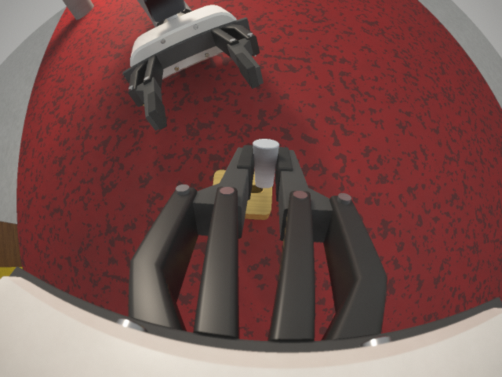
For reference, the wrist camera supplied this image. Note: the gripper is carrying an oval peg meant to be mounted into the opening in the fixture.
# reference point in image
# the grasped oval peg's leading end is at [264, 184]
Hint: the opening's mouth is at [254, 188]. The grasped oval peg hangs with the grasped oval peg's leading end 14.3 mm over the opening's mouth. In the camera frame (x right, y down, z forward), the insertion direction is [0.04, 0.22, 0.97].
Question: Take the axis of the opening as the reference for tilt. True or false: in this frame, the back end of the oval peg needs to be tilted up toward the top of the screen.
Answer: False
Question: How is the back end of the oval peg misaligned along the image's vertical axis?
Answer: Tilted up
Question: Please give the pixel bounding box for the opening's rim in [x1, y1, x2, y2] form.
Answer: [245, 184, 263, 193]
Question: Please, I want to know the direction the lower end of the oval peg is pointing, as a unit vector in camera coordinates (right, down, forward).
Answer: [0.04, 0.33, 0.94]
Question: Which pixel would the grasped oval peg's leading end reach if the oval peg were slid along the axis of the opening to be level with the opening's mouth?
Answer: [263, 189]
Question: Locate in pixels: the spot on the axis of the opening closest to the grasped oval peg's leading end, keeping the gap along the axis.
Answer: [253, 184]
